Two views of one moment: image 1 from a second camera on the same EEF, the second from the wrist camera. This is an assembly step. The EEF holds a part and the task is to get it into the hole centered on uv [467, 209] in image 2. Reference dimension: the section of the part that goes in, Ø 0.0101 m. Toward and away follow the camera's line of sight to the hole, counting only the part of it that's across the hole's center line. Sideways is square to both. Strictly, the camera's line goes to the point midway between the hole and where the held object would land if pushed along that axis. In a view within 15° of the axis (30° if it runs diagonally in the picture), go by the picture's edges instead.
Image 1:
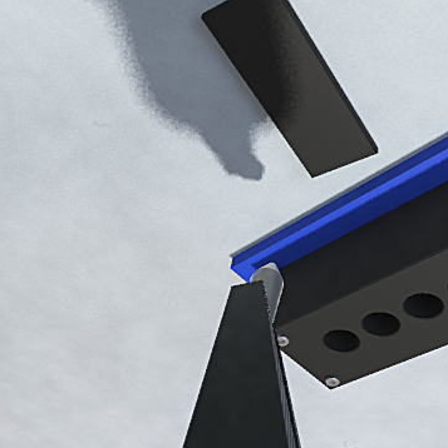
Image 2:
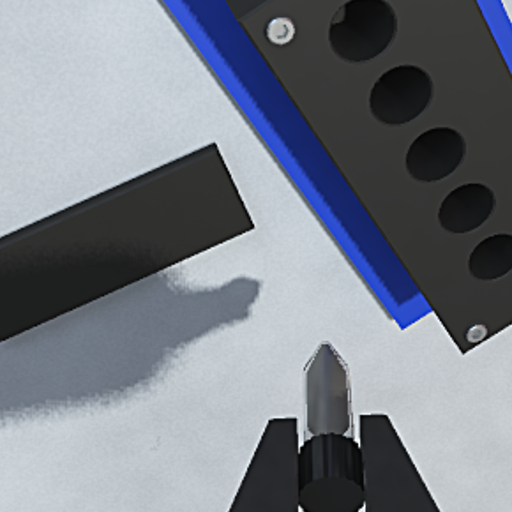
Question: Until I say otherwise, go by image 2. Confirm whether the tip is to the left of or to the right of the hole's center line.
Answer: Left
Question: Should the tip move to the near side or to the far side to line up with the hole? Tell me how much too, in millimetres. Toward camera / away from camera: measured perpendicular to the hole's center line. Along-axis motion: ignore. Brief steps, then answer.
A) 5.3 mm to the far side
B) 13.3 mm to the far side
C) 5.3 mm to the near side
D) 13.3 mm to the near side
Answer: Image 2: tip at (325, 345), hole at (467, 209)
Image 1: tip at (272, 265), hole at (380, 325)
Let g be the gap along the axis, d the offset away from image 2's camera, and s the offset to the right in image 2
s ≈ -41.4 mm
In image 2 it looks 5.5 mm out along the axis: 0.65 g + 0.75 d + 0.11 s = 5.5
In image 1 it looks -33.5 mm across the axis (right is positive): -0.84 d + 0.54 s = -33.5
Solving: g = 0.2 mm, d = 13.3 mm
So: D
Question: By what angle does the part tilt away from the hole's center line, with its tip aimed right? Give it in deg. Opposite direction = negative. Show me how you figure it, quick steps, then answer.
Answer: Tip at (325, 345)
30 mm back along its center line: (329, 445)
If it were straight, that would be at (367, 441)
The difference has a component of 34.5 px left
At about 5.04 px/mm, that's 34.5 / 5.04 = 6.8 mm
Its tail end leans asin(6.8 / 30) = 13° that way, so its tip points right
So: 13
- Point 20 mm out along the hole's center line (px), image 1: (380, 376)
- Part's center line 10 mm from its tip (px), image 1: (266, 283)
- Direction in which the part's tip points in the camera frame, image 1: [0.20, -0.41, 0.89]
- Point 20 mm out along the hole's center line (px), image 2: (507, 263)
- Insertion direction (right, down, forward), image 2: [-0.27, -0.54, 0.79]
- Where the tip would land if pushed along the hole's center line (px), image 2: (324, 343)
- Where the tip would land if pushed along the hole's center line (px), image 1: (272, 264)
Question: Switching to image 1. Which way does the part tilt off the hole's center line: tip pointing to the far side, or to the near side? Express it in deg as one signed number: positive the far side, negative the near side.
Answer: 14
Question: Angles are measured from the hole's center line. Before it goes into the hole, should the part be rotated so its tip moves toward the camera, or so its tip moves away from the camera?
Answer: It should be rotated so its tip moves toward the camera.
